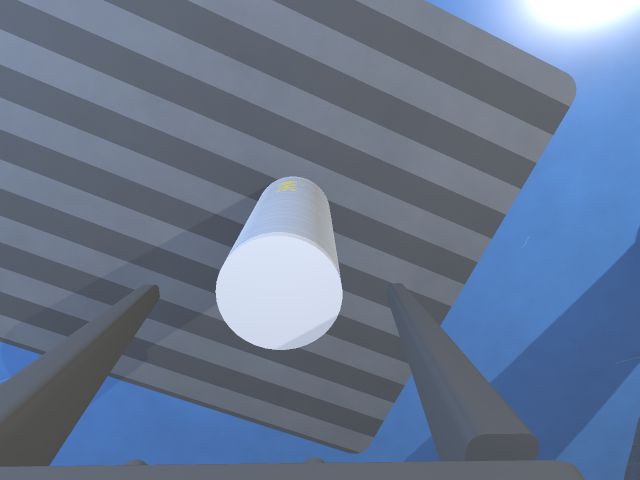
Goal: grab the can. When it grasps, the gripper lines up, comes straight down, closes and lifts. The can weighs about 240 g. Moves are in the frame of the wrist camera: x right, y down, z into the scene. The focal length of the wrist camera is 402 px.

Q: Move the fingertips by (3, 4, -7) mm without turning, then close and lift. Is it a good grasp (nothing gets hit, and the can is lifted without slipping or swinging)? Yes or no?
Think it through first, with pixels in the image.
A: Open fingertips: (160, 303) and (397, 302)
Their height above the table: 138 mm
Way in: clear.
Between the pads: nothing. They close 4 mm short of it.
Answer: No
